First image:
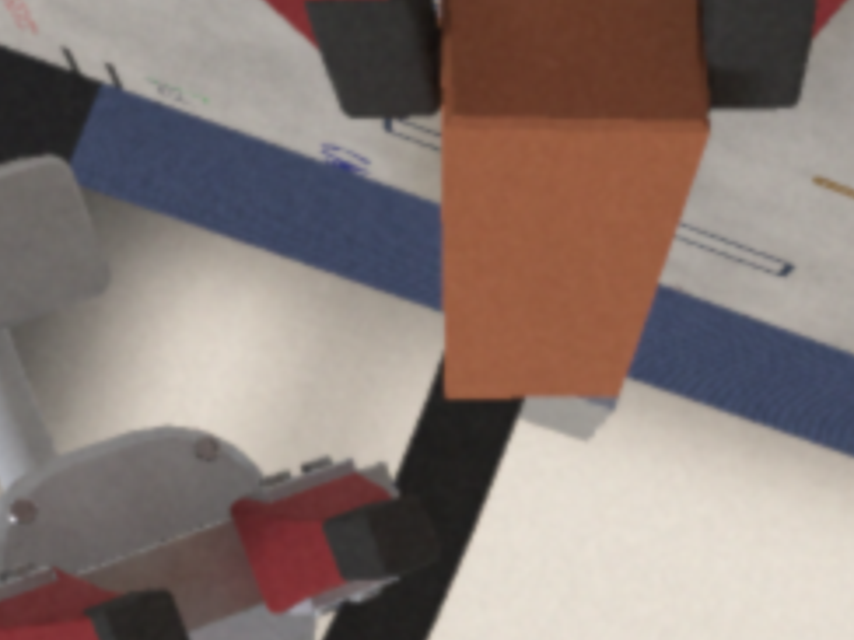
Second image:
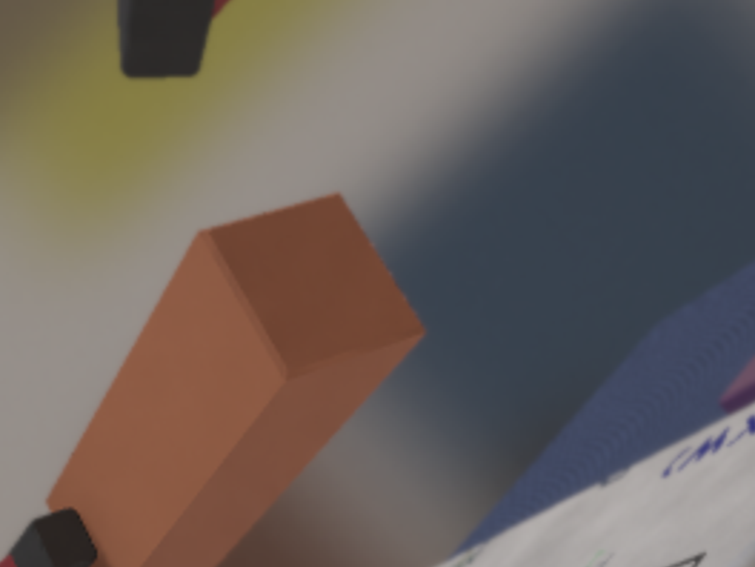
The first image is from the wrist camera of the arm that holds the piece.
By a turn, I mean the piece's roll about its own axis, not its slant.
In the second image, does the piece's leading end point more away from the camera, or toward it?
Toward
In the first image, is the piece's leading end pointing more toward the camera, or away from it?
Away
